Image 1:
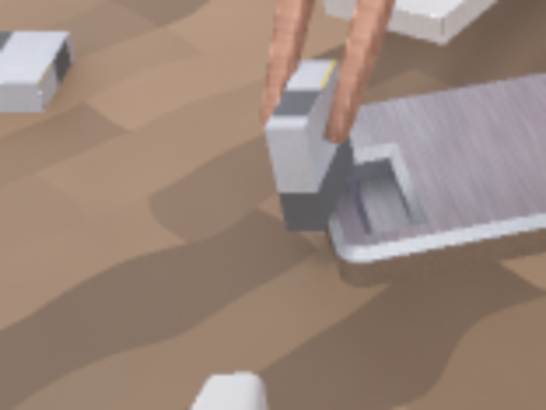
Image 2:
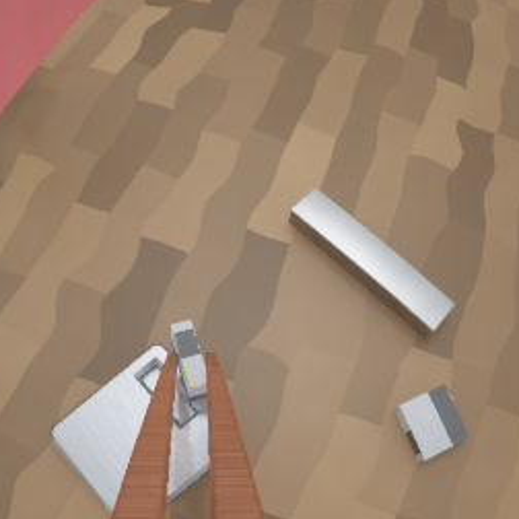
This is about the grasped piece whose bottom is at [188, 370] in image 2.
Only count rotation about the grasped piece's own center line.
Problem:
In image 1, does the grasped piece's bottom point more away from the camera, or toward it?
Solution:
away

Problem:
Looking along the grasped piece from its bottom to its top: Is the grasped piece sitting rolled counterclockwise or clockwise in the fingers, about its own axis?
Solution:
clockwise

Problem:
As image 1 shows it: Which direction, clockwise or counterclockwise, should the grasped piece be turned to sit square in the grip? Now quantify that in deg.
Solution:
clockwise, 17 deg

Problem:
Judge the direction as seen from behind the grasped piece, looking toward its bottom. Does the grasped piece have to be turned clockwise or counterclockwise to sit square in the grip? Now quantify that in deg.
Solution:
clockwise, 17 deg

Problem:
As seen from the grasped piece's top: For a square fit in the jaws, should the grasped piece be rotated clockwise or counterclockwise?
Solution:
clockwise
